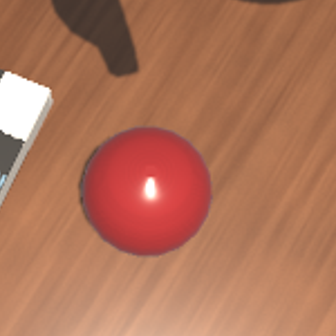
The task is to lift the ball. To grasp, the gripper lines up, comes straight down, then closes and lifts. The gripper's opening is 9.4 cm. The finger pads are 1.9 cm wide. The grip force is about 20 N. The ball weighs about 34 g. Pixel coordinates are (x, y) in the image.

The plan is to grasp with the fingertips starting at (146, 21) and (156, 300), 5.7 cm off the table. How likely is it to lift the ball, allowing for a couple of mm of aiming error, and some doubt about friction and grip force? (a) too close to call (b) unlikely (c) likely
b
